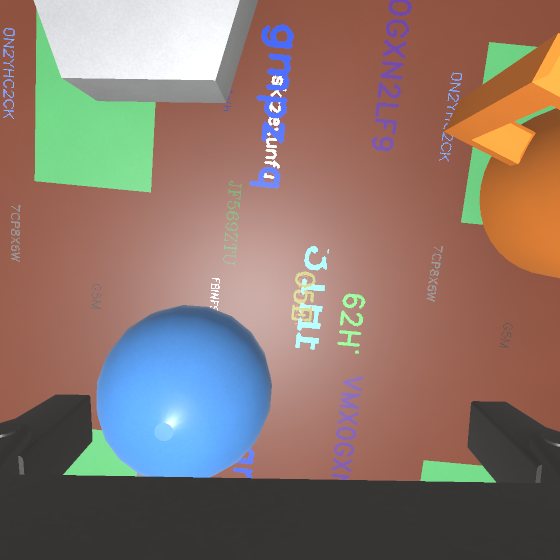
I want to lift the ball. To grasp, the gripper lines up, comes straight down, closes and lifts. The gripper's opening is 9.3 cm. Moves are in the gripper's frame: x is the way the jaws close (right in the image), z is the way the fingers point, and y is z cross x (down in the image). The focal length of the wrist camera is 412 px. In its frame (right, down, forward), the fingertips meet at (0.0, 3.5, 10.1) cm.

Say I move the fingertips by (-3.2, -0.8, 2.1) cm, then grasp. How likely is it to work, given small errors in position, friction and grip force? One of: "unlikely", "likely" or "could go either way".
unlikely

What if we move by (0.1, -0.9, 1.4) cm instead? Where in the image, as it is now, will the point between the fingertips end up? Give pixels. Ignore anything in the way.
(284, 368)

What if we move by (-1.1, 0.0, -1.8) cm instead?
(226, 465)

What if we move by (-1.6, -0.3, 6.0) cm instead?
(240, 338)

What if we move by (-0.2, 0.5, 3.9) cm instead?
(275, 378)

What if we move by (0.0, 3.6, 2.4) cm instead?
(278, 492)

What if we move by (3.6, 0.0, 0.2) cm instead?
(425, 420)
